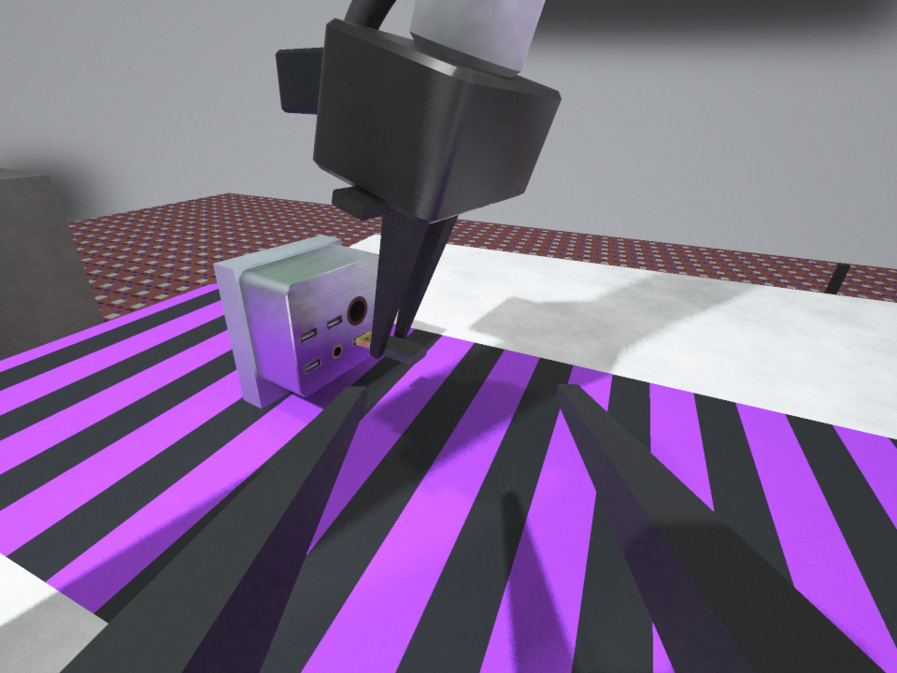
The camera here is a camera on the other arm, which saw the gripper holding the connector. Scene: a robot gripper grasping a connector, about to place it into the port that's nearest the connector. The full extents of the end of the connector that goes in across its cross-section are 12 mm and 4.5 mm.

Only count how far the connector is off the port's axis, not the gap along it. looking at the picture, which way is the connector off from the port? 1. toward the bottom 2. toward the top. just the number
1

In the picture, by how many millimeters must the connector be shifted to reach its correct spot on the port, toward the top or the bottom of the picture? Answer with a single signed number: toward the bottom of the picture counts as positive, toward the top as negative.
-3.5 mm

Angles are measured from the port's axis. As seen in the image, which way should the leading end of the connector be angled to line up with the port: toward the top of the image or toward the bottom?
top

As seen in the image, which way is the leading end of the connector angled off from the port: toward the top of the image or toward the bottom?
bottom

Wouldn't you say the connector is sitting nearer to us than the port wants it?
No

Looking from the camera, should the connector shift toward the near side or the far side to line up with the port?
Near side
